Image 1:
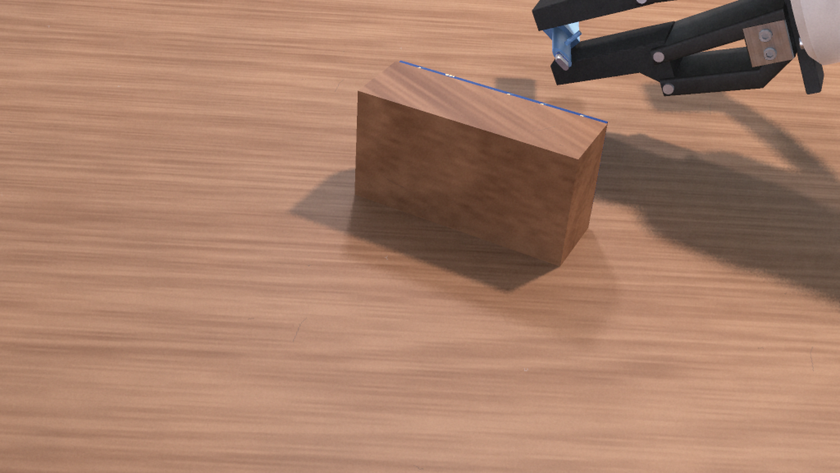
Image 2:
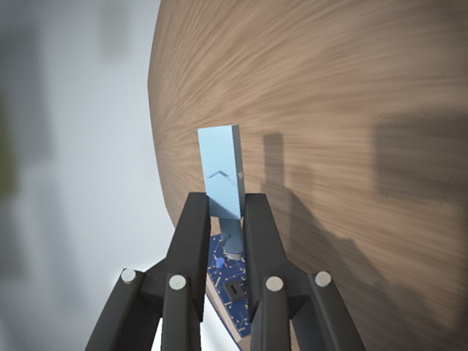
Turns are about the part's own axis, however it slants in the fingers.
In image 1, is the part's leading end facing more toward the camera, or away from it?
toward

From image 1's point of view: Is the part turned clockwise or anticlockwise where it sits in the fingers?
anticlockwise

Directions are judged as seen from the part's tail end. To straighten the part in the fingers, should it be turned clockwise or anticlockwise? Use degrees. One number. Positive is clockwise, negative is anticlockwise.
-23
